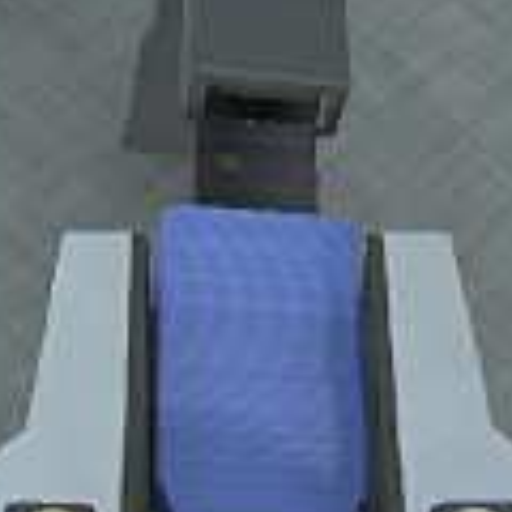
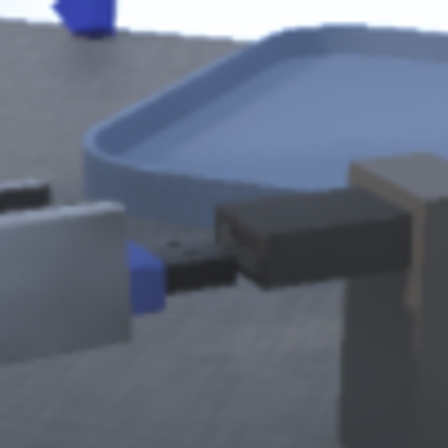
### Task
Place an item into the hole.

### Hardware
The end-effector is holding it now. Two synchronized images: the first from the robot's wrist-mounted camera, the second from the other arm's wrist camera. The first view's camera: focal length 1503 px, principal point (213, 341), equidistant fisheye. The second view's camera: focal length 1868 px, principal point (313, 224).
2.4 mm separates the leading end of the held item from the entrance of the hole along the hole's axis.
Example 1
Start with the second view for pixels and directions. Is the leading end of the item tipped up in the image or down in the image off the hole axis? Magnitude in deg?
0 deg
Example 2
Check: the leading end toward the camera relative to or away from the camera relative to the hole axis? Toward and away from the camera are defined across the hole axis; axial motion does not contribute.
away
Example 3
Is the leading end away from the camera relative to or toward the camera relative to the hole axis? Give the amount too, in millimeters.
away, 2 mm
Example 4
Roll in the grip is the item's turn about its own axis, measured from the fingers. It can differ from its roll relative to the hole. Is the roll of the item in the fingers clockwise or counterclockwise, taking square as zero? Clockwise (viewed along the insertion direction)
clockwise
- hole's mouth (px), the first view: (265, 105)
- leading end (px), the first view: (251, 133)
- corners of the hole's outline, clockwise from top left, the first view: (208, 82), (331, 96), (320, 127), (200, 114)
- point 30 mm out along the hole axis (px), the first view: (272, 364)
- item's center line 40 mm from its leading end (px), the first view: (258, 498)
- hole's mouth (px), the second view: (237, 246)
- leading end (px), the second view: (218, 258)
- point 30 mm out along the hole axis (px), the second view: (36, 274)
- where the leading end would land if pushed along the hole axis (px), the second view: (234, 256)
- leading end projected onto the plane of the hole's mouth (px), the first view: (251, 115)
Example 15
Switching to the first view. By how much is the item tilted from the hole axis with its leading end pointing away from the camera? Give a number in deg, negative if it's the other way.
0
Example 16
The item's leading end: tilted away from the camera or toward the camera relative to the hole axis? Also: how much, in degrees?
0 deg
